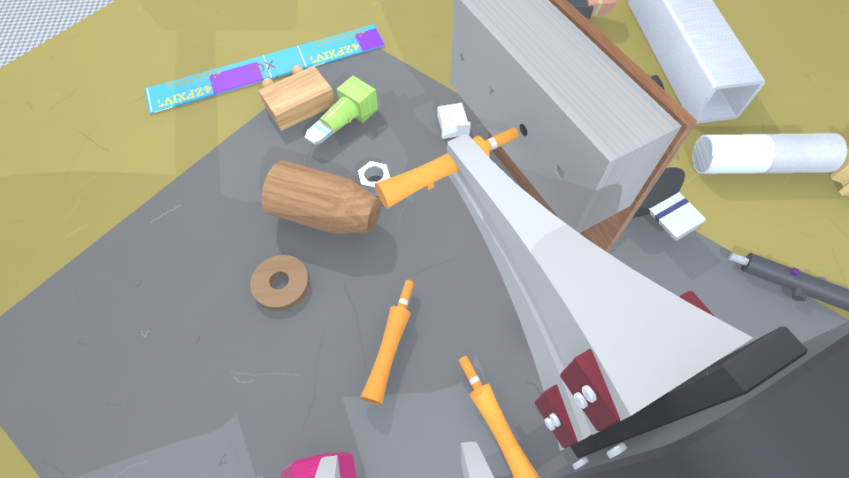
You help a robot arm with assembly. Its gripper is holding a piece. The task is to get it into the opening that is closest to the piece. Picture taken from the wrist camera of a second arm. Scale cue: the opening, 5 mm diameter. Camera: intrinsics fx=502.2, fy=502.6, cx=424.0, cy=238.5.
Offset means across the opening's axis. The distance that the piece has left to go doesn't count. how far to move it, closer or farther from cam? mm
closer, 3.4 mm
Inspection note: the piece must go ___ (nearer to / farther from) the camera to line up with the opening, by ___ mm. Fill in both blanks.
Nearer to, 3.4 mm
